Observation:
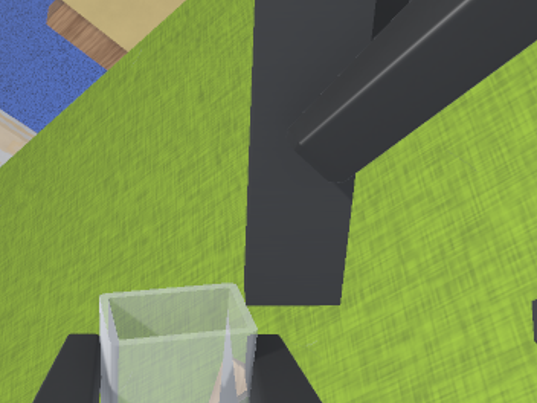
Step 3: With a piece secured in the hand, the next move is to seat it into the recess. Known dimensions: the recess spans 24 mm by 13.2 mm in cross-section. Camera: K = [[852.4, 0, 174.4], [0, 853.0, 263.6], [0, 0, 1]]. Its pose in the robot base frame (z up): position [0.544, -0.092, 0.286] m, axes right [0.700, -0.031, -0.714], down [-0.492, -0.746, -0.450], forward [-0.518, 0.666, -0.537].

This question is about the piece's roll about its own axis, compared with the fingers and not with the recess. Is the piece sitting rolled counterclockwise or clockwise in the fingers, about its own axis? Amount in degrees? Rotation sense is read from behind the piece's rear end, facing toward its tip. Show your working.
Across its tip, its midline runs from (244, 296) to (337, 295)
Square in the fingers, that would run from (246, 301) to (335, 289)
So it's rolled about 12° clockwise
=> clockwise, 12°
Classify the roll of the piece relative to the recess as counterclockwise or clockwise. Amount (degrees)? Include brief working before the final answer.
Across its tip, its midline runs from (244, 296) to (337, 295)
Matched to the recess, that would run from (246, 301) to (335, 289)
So it's rolled about 12° clockwise
=> clockwise, 12°
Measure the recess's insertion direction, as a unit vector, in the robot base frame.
[-0.72, -0.27, -0.64]
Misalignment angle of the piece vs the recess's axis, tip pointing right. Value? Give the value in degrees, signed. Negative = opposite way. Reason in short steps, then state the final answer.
Tip at (291, 295)
50 mm back along its center line: (310, 36)
If it were straight, that would be at (327, 35)
The difference has a component of 16.3 px left
At about 6.4 px/mm, that's 16.3 / 6.4 = 2.5 mm
Its rear end leans asin(2.5 / 50) = 3° that way, so its tip points right
=> 3
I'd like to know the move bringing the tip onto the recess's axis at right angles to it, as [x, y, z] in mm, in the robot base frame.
[-13.9, -2.3, 16.7]
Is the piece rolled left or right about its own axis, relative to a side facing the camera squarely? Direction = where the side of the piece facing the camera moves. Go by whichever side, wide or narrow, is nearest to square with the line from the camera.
right
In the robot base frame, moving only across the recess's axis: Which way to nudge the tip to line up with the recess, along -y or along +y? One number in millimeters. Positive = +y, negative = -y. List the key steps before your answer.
Move right ≈ -21.1 mm, along [0.69, -0.15, -0.71]
Move to the far side ≈ -5.7 mm, along [-0.09, 0.95, -0.29]
y: -21.1 × -0.15 + -5.7 × 0.95 = -2.2 mm
=> -2.2
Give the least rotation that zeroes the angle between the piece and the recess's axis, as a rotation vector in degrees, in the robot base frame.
[-1, 3, 0]
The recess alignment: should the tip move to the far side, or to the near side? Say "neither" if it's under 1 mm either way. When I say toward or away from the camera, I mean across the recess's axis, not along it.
near side
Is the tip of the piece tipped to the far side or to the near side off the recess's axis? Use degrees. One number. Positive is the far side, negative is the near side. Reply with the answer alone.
1
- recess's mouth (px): (176, 312)
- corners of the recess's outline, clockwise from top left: (108, 298), (229, 287), (248, 327), (118, 340)
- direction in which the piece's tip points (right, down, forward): [0.01, 0.83, 0.55]
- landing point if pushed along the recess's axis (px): (289, 306)
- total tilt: 3°
